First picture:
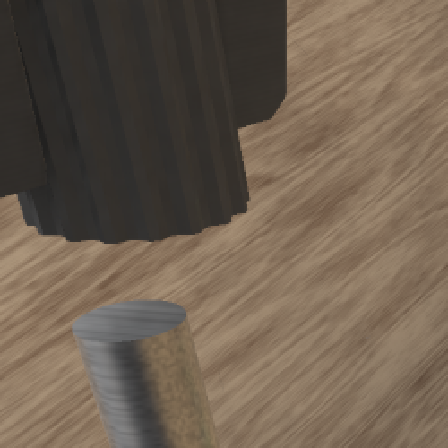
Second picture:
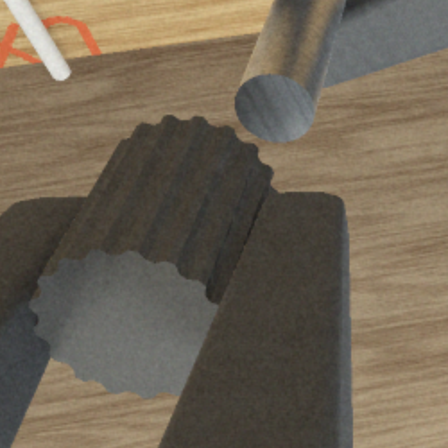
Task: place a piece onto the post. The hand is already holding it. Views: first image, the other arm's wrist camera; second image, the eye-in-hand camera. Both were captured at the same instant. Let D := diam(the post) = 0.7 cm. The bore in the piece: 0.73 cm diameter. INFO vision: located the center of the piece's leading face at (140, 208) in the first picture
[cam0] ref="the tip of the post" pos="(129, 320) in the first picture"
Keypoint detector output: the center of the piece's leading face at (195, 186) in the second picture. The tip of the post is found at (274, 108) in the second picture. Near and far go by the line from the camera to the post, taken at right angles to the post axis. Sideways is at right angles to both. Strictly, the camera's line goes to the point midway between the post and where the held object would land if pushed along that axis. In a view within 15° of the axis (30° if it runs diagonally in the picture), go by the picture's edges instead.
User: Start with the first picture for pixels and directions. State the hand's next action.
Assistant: Shift the piece 2.5 mm to the left and 8.3 mm nearer to the camera. Then push it straight on.
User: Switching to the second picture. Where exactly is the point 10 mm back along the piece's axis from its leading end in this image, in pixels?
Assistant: (164, 254)
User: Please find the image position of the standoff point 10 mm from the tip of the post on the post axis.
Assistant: (253, 171)
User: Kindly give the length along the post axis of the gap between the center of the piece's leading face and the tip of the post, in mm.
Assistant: 4.4
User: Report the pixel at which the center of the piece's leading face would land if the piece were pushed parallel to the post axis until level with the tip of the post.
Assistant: (206, 158)
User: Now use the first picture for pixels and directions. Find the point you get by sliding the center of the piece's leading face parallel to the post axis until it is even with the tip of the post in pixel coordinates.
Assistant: (157, 272)
